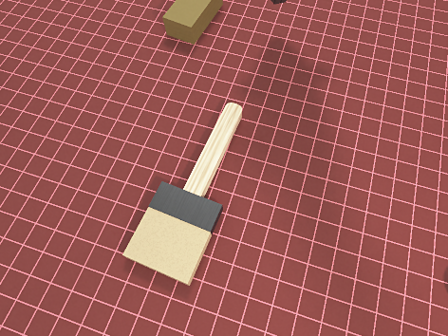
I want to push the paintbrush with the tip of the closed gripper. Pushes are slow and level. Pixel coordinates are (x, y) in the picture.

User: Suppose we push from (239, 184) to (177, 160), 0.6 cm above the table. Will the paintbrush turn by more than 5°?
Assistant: Yes.
